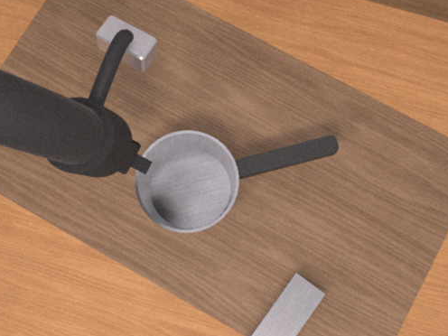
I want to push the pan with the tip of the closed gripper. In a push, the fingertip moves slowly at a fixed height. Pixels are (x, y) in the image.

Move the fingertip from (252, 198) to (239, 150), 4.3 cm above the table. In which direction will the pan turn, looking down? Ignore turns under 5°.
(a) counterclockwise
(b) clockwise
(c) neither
a
